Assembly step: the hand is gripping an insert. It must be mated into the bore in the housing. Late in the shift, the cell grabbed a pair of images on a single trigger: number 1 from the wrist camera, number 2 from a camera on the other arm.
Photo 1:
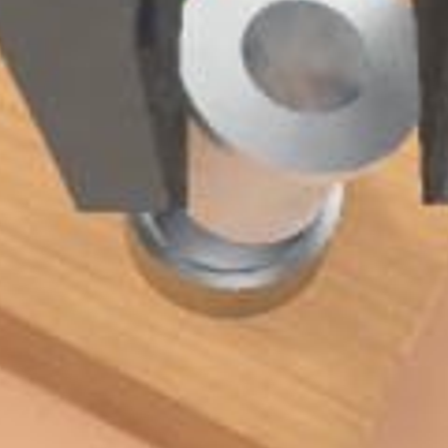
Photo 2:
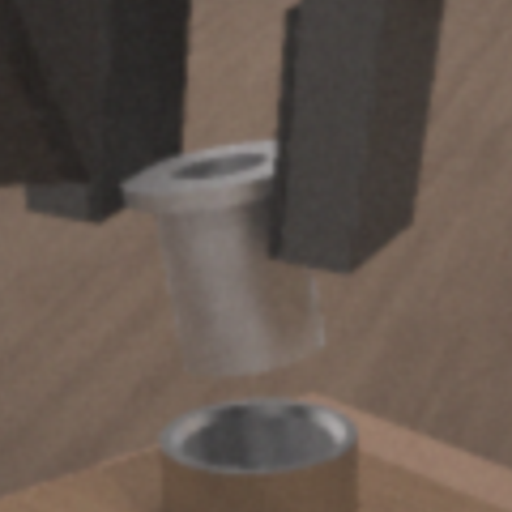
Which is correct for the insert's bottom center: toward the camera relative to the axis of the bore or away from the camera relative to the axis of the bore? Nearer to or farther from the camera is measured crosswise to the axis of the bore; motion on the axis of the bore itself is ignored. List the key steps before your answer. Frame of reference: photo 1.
Photo 1: bottom at [248, 165], bore at [232, 185]
Photo 2: bottom at [254, 351], bore at [259, 434]
Let g be the gap along the axis, d the offset away from photo 1's camera, and s the offset to the right in photo 1
s ≈ 1.2 mm
In photo 1 it looks 1.9 mm out along the axis: 0.42 g + 0.91 d - 0.01 s = 1.9
In photo 2 it looks 8.6 mm out along the axis: 0.93 g - 0.32 d + 0.19 s = 8.6
Solving: g = 8.4 mm, d = -1.8 mm
Final answer: Toward

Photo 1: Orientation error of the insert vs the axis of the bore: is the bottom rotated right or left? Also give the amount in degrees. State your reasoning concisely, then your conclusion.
Bottom at [248, 165]
20 mm back along its center line: [305, 55]
If it were straight, that would be at [264, 54]
The difference has a component of 40.5 px right
At about 13.01 px/mm, that's 40.5 / 13.01 = 3.1 mm
Its top leans asin(3.1 / 20) = 9° that way, so its bottom points left
Final answer: Left, 9 degrees

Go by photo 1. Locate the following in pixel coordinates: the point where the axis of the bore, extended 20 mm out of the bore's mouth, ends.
[245, 84]

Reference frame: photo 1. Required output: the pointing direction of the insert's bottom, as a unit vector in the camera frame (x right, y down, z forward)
[-0.24, 0.40, 0.88]

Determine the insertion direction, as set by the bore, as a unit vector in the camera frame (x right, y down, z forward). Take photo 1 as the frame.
[-0.09, 0.41, 0.91]

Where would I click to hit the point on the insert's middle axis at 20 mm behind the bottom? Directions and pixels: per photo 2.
[219, 167]

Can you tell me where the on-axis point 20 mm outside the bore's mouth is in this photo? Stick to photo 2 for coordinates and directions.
[253, 251]

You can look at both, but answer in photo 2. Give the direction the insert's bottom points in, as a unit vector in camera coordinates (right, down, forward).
[0.16, 0.96, 0.21]

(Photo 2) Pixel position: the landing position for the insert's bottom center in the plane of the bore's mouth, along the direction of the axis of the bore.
[257, 427]

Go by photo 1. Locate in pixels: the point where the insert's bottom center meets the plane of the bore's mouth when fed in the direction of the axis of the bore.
[243, 203]

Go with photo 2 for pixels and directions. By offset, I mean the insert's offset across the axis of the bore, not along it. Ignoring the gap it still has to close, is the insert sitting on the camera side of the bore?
No

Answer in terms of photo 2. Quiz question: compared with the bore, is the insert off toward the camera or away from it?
Away from it
